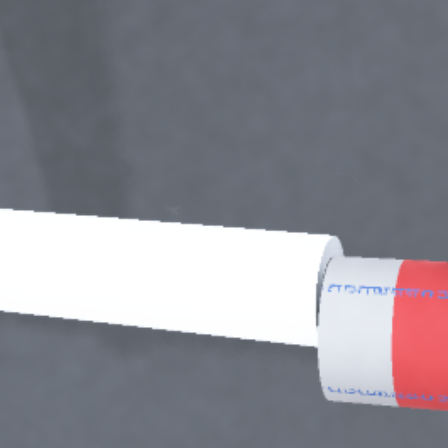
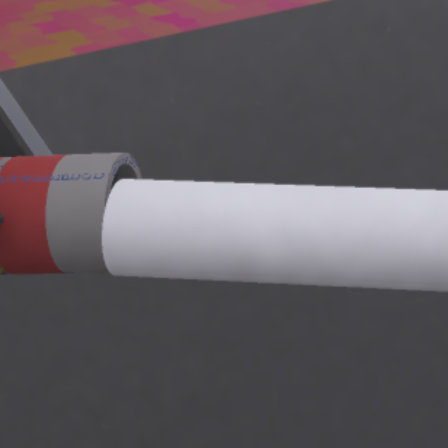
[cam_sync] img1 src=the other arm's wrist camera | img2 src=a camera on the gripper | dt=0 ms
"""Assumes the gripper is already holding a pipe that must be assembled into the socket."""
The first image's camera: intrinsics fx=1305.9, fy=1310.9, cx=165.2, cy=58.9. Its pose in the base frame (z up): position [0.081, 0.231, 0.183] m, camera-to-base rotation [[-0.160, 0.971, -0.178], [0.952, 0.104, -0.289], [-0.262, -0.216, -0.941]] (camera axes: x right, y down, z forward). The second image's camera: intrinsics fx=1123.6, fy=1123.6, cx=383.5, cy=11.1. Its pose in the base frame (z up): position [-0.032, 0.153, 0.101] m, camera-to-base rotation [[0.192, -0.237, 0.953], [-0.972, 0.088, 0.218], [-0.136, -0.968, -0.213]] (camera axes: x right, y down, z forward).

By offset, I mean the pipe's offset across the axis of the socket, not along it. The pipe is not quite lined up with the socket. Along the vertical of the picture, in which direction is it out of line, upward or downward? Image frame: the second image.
Downward
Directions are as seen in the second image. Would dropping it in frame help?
No
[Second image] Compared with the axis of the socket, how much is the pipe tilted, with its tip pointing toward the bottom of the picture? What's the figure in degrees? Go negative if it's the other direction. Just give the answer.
-3.9
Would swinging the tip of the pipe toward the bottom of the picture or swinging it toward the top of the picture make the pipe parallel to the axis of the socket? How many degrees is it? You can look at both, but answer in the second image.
Down, 3.9°
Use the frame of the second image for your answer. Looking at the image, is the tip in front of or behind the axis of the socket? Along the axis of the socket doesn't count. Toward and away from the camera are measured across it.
In front
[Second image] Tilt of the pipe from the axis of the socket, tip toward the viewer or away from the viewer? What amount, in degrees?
Away, 0.8°
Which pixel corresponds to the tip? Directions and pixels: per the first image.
(330, 291)
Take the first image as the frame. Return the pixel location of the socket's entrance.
(333, 327)
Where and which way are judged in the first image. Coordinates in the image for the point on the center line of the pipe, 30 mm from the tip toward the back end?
(56, 264)
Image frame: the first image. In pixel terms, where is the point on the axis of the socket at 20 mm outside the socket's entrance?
(138, 314)
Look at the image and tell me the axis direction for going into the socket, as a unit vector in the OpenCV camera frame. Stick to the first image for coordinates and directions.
[0.94, 0.00, -0.33]
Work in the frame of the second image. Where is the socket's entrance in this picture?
(125, 211)
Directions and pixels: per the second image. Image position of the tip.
(120, 226)
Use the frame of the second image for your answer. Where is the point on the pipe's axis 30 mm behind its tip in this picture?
(383, 238)
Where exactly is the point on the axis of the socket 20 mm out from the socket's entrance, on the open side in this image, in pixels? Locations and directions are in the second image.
(295, 206)
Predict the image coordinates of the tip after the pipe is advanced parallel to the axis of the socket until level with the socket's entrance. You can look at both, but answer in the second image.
(116, 227)
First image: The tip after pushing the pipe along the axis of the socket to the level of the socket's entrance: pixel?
(335, 291)
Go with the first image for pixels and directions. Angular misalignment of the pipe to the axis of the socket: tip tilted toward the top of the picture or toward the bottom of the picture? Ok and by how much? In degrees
Down, 2.1°
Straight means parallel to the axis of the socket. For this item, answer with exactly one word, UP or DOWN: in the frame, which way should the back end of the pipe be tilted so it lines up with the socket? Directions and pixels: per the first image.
DOWN
